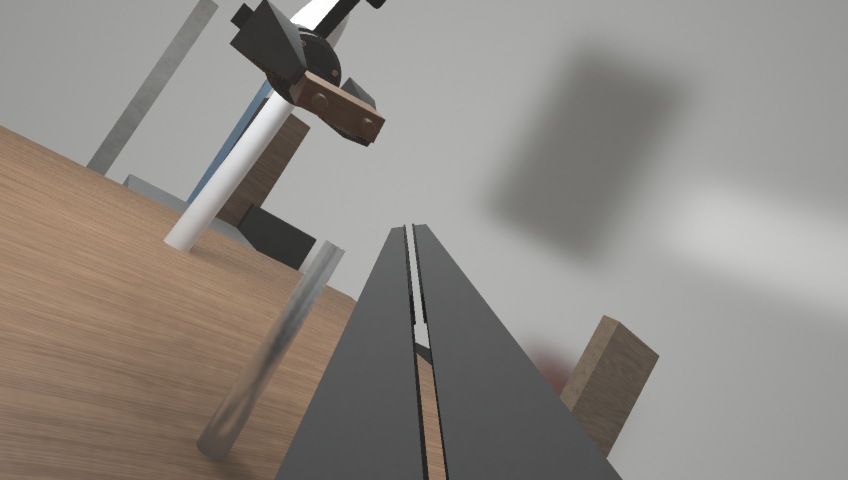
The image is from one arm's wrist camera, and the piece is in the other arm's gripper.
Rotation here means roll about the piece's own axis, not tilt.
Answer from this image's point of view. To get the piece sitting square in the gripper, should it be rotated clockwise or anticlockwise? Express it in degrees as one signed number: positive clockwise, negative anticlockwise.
14
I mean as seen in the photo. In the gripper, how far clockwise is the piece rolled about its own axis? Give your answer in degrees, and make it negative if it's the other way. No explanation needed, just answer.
-14
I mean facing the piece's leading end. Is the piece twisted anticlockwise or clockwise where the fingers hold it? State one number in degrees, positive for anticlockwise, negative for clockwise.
14
